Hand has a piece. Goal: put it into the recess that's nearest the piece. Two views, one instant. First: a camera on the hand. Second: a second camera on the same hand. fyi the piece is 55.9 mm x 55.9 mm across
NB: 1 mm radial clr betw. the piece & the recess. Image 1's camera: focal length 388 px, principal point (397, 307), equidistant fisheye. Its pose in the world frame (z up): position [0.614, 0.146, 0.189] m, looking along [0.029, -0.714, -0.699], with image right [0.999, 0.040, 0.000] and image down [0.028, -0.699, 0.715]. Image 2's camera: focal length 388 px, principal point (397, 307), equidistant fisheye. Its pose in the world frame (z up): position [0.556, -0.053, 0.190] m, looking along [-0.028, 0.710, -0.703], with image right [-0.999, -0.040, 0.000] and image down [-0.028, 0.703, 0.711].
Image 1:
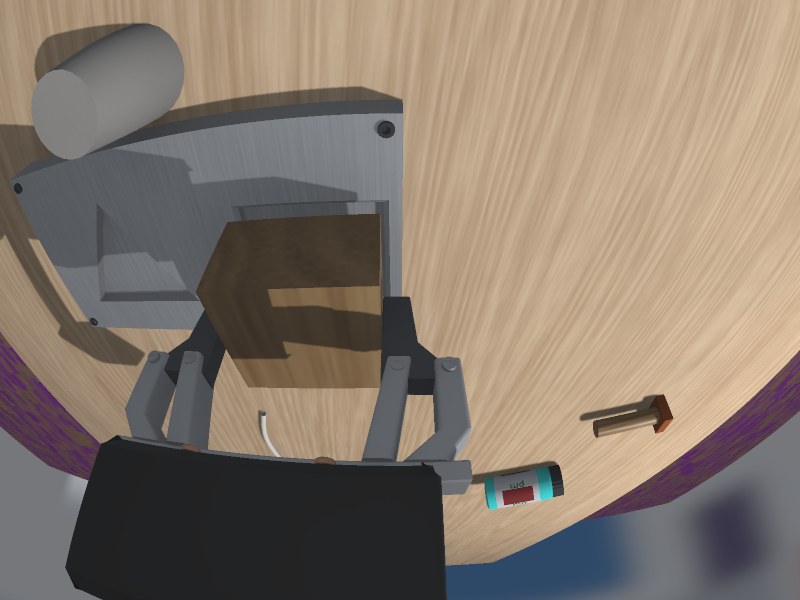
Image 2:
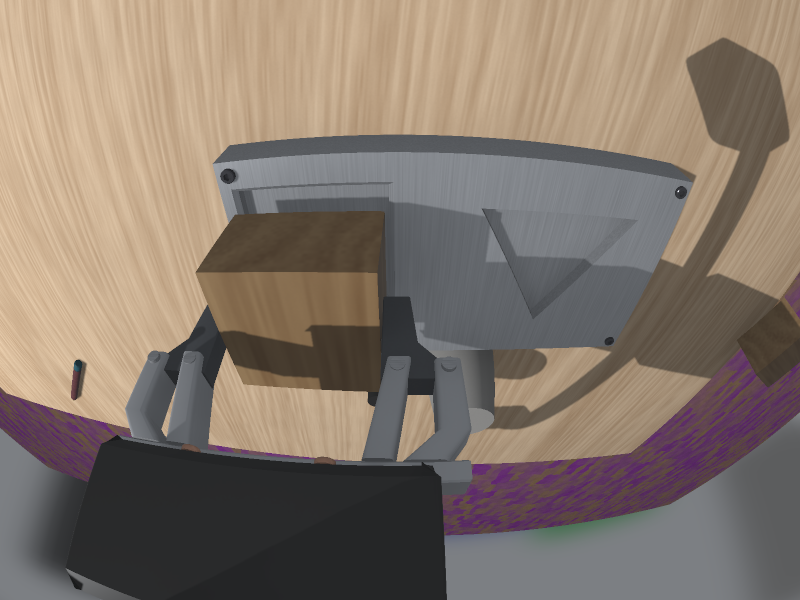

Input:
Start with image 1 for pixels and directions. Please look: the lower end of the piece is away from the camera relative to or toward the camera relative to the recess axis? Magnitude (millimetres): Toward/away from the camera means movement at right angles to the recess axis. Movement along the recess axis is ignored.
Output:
3.5 mm toward
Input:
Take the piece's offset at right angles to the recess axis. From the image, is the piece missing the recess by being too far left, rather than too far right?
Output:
Yes
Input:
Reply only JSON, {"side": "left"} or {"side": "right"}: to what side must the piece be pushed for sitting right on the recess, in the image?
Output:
{"side": "right"}
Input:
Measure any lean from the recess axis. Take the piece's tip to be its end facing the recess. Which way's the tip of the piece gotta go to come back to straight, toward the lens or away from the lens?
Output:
Away
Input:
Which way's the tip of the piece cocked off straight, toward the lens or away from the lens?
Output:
Toward
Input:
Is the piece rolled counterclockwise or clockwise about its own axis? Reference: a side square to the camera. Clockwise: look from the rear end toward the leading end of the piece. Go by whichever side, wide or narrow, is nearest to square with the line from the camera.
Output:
Counterclockwise
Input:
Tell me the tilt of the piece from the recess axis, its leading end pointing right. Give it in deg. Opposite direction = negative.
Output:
-2.5
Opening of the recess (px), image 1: (316, 265)
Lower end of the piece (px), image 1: (312, 274)
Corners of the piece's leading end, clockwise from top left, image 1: (227, 222), (380, 213), (384, 318), (263, 320)
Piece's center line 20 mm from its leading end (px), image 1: (305, 312)
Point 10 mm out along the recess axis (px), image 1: (312, 281)
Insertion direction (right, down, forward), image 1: [0.00, -0.71, 0.70]
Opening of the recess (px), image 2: (318, 251)
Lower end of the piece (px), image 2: (315, 274)
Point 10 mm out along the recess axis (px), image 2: (314, 266)
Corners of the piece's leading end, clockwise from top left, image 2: (234, 214), (384, 211), (387, 325), (265, 322)
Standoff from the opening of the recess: 10.0 mm
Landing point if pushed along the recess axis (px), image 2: (319, 258)
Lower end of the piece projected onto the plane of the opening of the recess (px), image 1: (315, 258)
